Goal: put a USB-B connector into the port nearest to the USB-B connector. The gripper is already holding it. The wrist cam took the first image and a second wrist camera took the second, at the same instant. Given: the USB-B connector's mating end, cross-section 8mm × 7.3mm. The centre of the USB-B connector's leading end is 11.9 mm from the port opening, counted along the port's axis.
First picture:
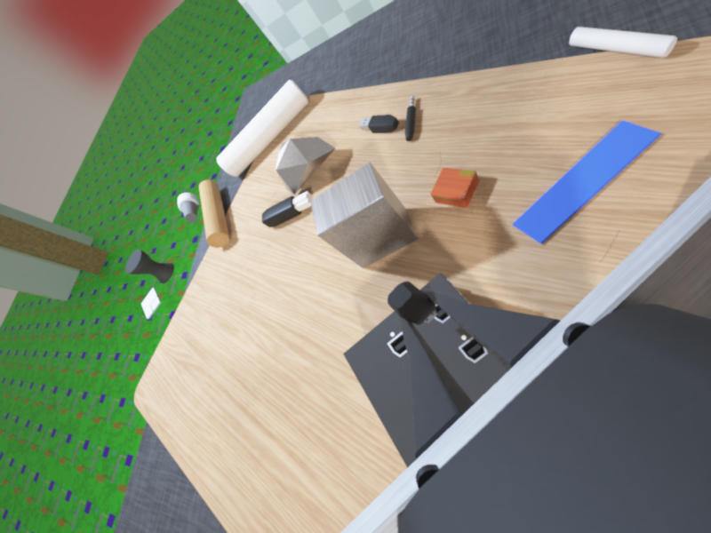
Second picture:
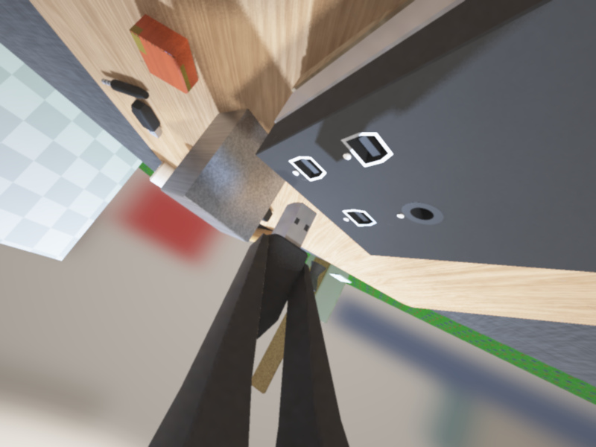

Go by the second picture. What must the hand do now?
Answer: Roll the USB-B connector 7° clockwise, as seen from its back end. Shift the USB-B connector 4.3 mm to the left and 2.4 mm nearer to the camera. Then push it straight in.
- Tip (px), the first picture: (427, 313)
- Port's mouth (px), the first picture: (442, 311)
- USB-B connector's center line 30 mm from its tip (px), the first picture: (405, 299)
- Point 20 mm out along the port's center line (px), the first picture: (431, 302)
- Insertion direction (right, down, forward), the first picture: [0.47, 0.30, 0.83]
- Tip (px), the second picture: (303, 209)
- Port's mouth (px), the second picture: (308, 168)
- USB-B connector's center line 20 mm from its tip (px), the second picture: (272, 270)
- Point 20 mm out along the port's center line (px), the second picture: (279, 223)
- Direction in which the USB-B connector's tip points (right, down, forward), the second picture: [0.42, -0.84, 0.35]
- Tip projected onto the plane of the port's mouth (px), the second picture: (319, 178)
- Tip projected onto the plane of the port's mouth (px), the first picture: (434, 317)
